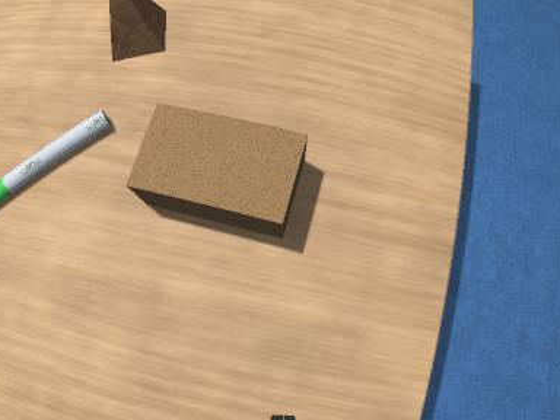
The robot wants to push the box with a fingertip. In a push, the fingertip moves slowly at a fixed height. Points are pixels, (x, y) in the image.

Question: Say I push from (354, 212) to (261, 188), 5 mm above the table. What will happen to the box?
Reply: It slides along with almost no turn.
